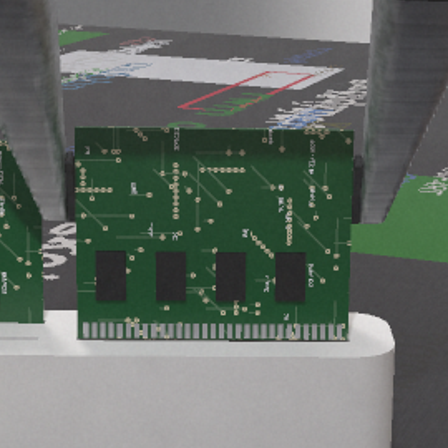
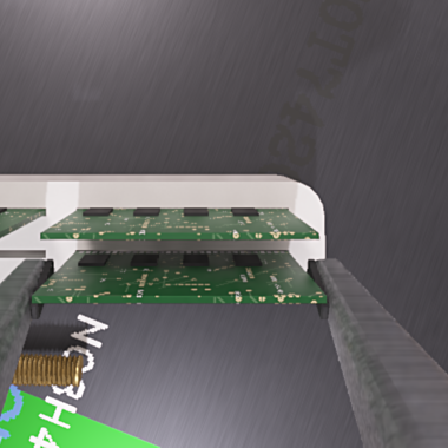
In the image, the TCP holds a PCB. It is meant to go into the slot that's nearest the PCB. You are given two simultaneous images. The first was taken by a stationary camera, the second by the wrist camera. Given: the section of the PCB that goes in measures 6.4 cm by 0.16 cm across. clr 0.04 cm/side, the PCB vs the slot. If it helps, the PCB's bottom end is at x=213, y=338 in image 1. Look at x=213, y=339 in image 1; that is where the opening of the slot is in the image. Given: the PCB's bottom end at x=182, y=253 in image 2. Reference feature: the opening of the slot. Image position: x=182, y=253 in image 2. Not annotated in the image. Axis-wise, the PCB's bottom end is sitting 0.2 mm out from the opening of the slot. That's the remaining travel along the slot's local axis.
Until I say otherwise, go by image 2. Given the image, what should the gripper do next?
It's lined up and straight, so slide it straight in.
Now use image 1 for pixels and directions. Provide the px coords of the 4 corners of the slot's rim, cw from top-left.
x=78, y=337, x=347, y=338, x=348, y=342, x=77, y=340
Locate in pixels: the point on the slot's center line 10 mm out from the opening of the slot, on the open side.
x=213, y=299
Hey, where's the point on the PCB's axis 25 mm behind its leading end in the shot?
x=213, y=237
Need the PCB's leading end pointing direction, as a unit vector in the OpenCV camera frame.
[-0.02, 0.97, 0.23]
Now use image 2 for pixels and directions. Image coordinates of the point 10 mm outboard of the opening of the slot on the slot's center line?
x=181, y=260
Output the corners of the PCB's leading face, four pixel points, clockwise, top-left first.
x=79, y=250, x=284, y=250, x=284, y=256, x=79, y=256
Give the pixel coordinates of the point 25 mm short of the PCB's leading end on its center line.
x=180, y=272
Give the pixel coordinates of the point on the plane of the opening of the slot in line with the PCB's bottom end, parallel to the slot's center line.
x=182, y=253
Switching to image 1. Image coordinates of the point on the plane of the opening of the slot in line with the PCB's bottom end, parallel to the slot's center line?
x=213, y=339
